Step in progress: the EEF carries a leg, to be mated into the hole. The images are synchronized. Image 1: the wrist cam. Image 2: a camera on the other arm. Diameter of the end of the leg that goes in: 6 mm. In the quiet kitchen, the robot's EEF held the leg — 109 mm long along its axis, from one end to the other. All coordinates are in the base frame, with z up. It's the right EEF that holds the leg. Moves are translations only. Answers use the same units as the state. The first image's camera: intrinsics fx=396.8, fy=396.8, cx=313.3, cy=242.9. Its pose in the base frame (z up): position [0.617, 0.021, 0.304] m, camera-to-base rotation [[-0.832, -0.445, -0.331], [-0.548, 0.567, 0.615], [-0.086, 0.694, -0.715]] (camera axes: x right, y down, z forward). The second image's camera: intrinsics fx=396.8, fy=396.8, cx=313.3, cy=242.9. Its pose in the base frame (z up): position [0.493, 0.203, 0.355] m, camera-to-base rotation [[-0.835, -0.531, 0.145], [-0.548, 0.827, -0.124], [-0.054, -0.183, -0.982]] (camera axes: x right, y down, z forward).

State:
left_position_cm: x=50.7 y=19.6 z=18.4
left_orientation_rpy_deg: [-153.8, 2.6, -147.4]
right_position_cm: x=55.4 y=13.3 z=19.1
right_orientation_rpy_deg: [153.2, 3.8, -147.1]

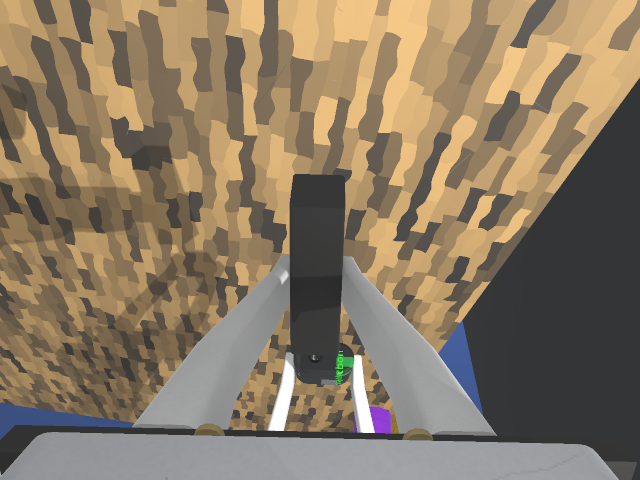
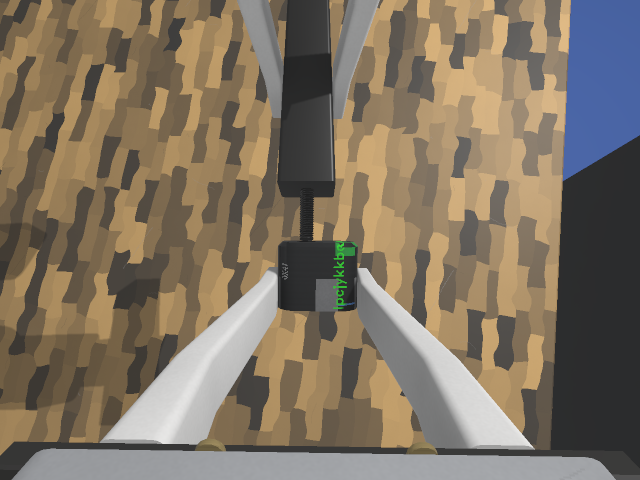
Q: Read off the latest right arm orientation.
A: [153.2, 3.8, -147.1]
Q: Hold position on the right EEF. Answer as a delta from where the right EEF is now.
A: x=0.0 y=0.0 z=0.0
